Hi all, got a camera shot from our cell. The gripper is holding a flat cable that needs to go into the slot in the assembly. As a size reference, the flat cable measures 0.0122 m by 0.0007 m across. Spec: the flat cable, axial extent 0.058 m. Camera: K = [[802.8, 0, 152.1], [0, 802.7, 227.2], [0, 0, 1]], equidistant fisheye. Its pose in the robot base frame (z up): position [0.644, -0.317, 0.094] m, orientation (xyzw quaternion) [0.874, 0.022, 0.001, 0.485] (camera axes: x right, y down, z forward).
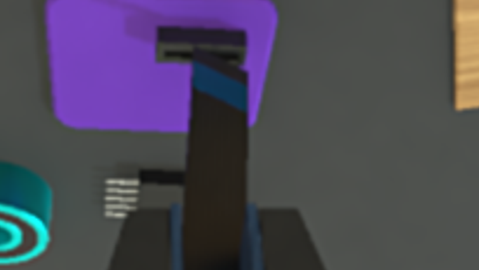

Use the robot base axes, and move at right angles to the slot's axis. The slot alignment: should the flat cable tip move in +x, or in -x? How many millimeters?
-x, 3.7 mm

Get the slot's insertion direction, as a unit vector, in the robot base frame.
[0.00, 0.00, -1.00]

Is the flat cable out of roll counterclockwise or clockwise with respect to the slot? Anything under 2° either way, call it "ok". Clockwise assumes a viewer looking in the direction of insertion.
clockwise

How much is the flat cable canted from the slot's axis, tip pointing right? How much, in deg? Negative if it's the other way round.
3

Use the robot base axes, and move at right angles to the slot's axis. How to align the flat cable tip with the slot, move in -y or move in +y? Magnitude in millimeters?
+y, 0.1 mm

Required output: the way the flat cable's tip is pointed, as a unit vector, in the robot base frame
[0.06, 0.00, -1.00]

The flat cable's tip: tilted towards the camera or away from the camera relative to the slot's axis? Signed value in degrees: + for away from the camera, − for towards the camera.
0

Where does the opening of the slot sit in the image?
(201, 56)

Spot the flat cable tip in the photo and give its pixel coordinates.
(221, 59)

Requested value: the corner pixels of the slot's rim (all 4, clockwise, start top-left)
(165, 50), (238, 54), (237, 62), (164, 58)

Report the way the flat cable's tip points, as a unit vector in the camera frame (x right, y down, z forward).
[0.08, -0.85, 0.53]

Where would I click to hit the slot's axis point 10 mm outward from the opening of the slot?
(202, 96)

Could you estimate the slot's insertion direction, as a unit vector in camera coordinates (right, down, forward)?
[0.02, -0.85, 0.53]

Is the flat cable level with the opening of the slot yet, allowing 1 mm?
yes

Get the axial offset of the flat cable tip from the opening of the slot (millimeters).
0.5 mm

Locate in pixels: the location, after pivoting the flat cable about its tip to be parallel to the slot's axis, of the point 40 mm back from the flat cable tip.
(229, 246)
